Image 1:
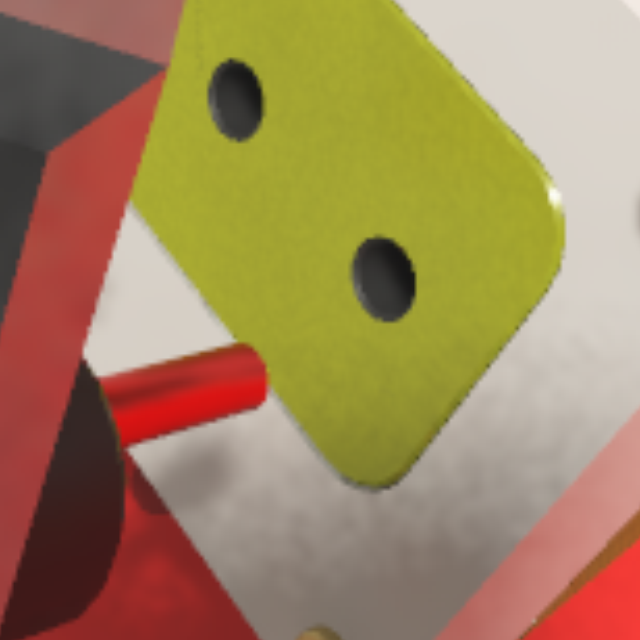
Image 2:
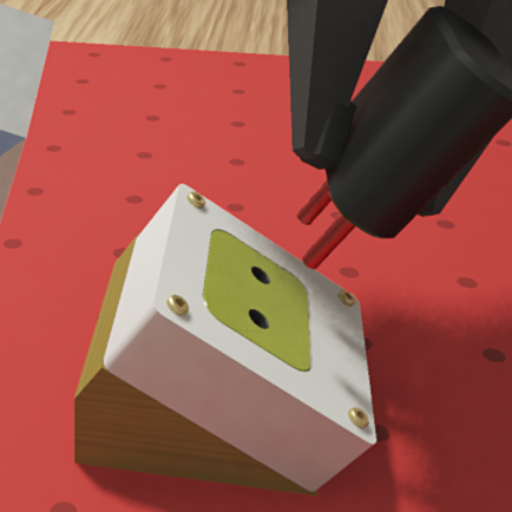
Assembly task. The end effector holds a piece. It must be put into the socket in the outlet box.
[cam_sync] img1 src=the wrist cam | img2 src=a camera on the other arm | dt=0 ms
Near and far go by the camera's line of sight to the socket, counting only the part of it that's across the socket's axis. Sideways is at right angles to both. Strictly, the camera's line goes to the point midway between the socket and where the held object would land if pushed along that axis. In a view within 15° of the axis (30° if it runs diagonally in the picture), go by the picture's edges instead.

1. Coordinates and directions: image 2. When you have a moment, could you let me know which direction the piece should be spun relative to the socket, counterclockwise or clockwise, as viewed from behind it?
Clockwise

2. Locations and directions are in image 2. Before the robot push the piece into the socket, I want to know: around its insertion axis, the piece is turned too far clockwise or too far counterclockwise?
Too far counterclockwise

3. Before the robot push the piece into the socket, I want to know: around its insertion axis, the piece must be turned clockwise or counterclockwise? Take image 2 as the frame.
Clockwise

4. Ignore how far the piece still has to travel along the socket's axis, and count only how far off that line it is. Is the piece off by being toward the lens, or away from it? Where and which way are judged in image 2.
Away from the lens, 4 mm.

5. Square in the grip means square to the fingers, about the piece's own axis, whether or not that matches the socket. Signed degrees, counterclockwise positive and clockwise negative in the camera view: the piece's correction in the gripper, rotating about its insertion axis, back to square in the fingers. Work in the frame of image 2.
9.9°

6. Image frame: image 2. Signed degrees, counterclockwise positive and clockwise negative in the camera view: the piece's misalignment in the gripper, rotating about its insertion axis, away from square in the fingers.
-9.9°

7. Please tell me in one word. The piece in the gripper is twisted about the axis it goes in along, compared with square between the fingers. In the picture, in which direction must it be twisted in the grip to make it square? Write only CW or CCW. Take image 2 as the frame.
CCW
